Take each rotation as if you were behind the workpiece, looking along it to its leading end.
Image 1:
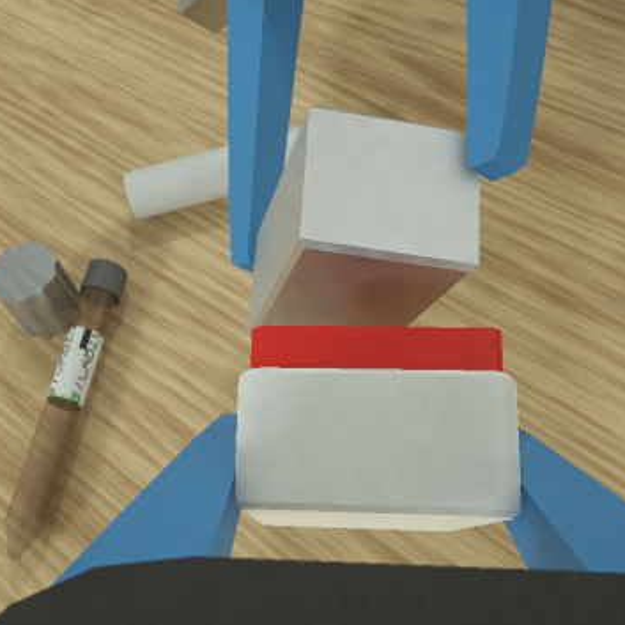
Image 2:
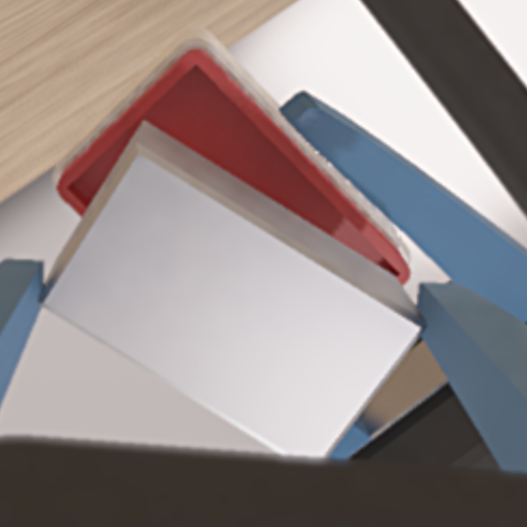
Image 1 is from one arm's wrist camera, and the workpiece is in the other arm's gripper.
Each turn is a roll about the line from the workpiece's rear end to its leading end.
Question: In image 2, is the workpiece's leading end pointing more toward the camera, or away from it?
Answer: Away
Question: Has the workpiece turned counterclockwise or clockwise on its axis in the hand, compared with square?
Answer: Clockwise
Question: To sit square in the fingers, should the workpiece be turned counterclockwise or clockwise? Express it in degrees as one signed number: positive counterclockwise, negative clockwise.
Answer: 29.7
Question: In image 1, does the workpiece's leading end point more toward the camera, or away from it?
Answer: Toward
